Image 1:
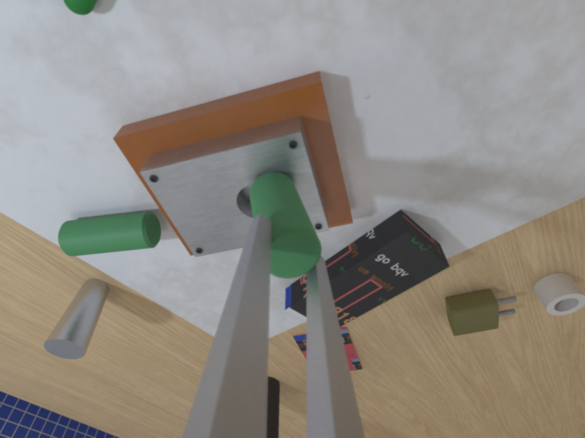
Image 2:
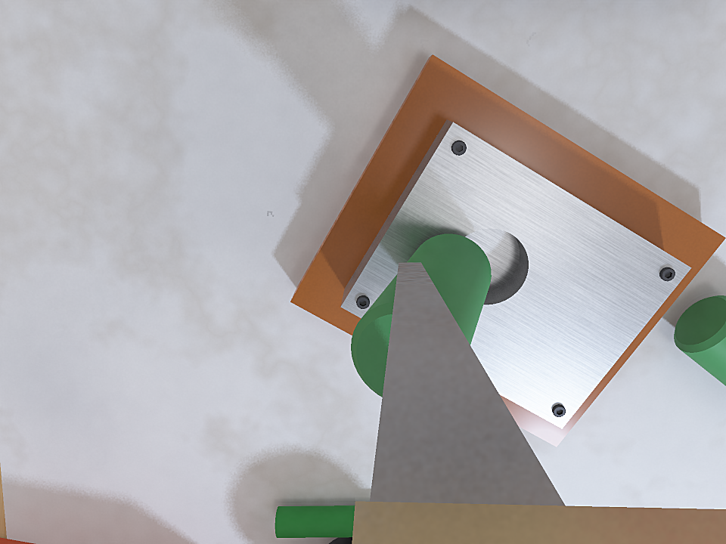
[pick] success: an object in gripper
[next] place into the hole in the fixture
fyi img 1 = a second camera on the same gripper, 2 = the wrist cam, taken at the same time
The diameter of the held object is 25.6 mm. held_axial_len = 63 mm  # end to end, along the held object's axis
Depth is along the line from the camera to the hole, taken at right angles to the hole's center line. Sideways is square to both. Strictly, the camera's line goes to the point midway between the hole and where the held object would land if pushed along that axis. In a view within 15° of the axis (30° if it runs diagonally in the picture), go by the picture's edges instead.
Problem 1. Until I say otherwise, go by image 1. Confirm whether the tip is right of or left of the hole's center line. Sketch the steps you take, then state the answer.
Tip at x=272, y=192, hole at x=258, y=202
Gap along the axis ≈ 3.1 mm
Pushed straight in, it lands at x=272, y=189
Its miss has a component of 12.6 px right
Scale that way ≈ 1.77 px/mm
Offset = 12.6 / 1.77 = 7.1 mm
Answer: Right
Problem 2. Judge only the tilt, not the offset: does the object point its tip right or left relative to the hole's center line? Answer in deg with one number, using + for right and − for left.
-8
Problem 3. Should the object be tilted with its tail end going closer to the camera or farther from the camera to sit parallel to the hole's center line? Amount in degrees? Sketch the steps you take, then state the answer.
Tip at x=272, y=192
50 mm back along its center line: x=287, y=239
If it were straight, that would be at x=267, y=259
The difference has a component of 18.3 px closer to the camera
At about 1.59 px/mm, that's 18.3 / 1.59 = 11.5 mm
Its tail end leans asin(11.5 / 50) = 13° that way, so its tip points farther from the camera
Answer: Farther, 13°
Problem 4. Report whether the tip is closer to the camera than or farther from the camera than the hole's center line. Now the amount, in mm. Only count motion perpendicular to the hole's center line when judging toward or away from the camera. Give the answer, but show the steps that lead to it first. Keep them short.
Image 1: tip at x=272, y=192, hole at x=258, y=202
Image 2: tip at x=451, y=271, hole at x=488, y=267
Let g be the gap along the axis, d the offset away from image 1's camera, and s the offset to the right in image 1
s ≈ 7.1 mm
In image 1 it looks -6.0 mm out along the axis: 0.62 g + 0.78 d - 0.02 s = -6.0
In image 2 it looks -10.6 mm across the axis (right is positive): 1.0 d - 0.09 s = -10.6
Solving: g = 3.1 mm, d = -10.0 mm
Answer: Closer, 10.0 mm
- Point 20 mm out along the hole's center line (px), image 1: x=256, y=225
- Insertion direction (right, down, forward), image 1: [0.00, -0.65, 0.76]
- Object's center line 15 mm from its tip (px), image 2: x=442, y=286
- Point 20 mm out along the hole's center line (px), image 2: x=500, y=287
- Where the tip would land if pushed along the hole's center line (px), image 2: x=450, y=268
